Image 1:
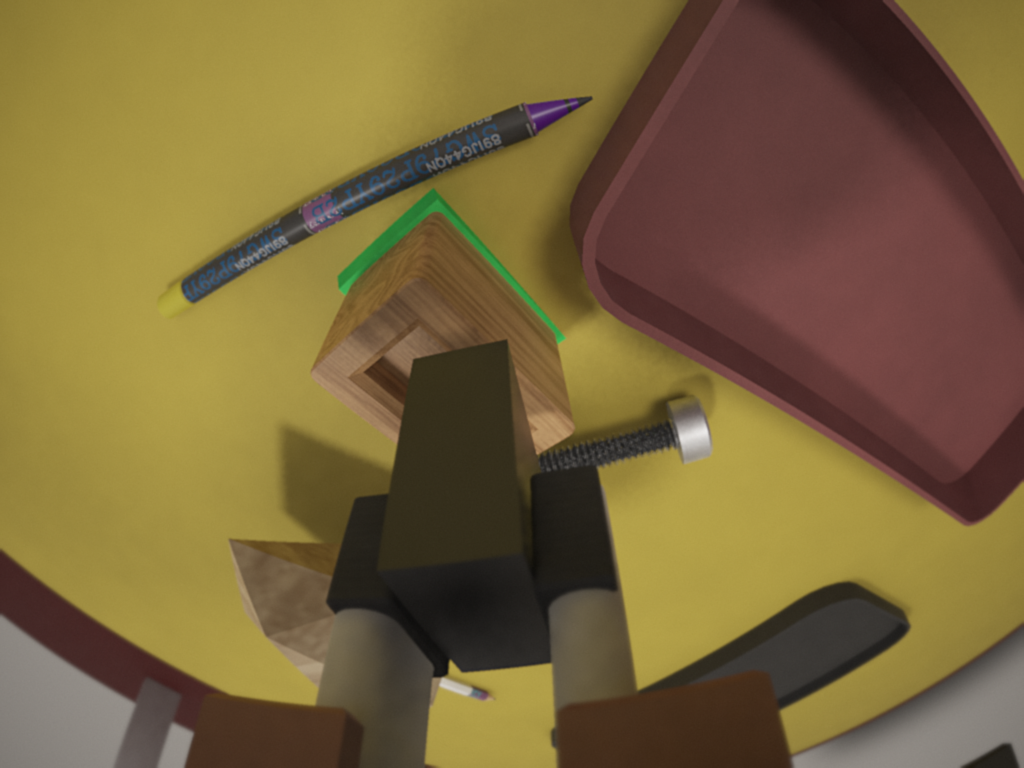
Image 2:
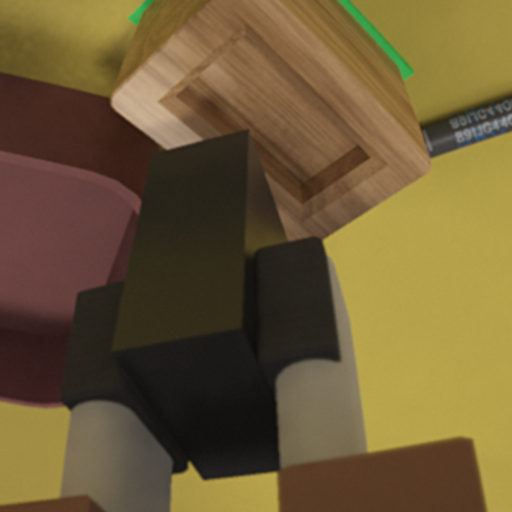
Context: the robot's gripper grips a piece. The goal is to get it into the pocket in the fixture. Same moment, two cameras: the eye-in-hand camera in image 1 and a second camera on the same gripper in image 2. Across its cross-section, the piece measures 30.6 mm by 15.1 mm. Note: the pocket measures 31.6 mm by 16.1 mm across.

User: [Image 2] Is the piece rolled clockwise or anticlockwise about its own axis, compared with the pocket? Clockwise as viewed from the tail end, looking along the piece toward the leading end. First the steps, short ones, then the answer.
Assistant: Across its leading end, its midline runs from [187, 227] to [276, 207]
Matched to the pocket, that would run from [199, 241] to [265, 192]
So it's rolled about 27° clockwise
=> Clockwise
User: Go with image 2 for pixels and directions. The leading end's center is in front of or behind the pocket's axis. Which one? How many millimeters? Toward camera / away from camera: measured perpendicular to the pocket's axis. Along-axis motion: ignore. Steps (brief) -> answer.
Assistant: Image 2: leading end at [231, 217], pocket at [276, 132]
Image 1: leading end at [483, 421], pocket at [445, 404]
Let g be the gap along the axis, d the offset away from image 2's camera, and s the offset to the right in image 2
s ≈ -7.1 mm
In image 2 it looks 13.5 mm out along the axis: 0.53 g + 0.85 d + 0.05 s = 13.5
In image 1 it looks 2.4 mm out along the axis: 0.65 g - 0.76 d + 0.04 s = 2.4
Solving: g = 13.4 mm, d = 7.9 mm
=> 7.9 mm behind
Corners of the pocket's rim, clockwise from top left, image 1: [361, 378], [417, 331], [525, 428], [468, 463]
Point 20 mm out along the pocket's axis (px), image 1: [439, 479]
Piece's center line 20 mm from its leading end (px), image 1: [483, 514]
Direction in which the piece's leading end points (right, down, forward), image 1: [-0.05, -0.60, 0.80]
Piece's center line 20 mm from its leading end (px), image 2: [225, 309]
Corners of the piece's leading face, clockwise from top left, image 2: [151, 153], [248, 128], [299, 274], [216, 290]
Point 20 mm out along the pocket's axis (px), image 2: [278, 205]
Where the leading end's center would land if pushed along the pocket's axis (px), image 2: [234, 169]
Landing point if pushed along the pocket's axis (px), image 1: [483, 374]
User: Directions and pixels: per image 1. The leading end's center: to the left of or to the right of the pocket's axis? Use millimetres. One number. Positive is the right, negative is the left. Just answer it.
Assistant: 7.1
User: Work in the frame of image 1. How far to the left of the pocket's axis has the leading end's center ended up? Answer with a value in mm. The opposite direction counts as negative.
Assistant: -7.1
